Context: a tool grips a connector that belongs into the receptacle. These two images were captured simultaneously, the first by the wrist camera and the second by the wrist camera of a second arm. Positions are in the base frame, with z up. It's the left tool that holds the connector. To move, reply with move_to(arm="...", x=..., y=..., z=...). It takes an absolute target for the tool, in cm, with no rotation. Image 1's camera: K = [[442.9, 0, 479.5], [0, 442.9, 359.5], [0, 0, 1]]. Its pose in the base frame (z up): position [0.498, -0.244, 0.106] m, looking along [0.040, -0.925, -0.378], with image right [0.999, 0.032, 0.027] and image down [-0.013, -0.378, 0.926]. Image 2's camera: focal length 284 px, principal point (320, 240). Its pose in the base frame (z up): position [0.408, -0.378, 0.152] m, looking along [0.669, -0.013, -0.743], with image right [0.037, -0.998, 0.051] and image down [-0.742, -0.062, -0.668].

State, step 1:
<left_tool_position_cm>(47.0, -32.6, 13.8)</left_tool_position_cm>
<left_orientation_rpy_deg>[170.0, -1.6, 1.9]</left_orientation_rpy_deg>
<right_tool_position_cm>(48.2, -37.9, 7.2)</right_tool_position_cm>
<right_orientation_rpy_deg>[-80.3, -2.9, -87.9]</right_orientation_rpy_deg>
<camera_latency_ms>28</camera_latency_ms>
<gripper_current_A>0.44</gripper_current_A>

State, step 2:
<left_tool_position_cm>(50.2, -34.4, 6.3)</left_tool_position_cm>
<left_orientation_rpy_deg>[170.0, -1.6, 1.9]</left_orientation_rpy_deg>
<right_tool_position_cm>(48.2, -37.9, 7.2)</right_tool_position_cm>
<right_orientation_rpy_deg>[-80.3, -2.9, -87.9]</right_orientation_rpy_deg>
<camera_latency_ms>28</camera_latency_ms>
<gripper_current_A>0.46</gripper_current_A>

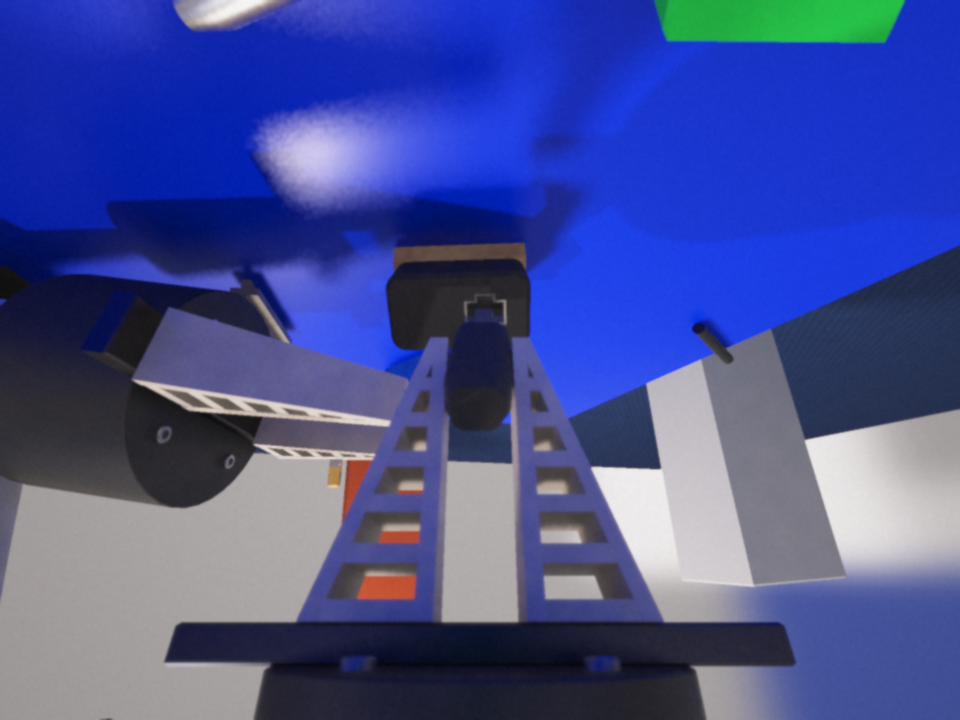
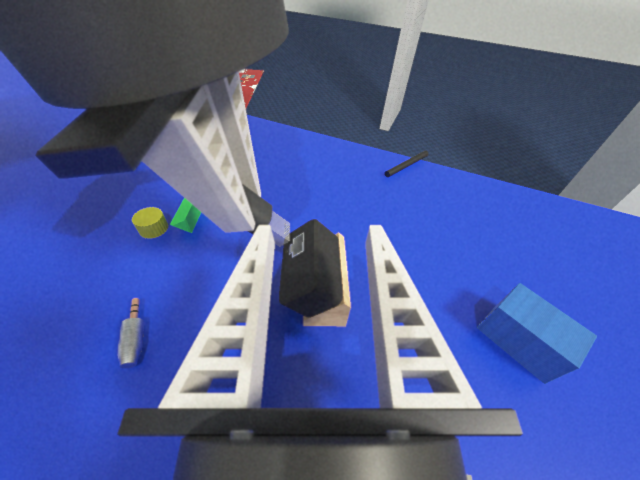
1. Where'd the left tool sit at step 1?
(47.0, -32.6, 13.8)

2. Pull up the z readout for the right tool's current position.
7.2
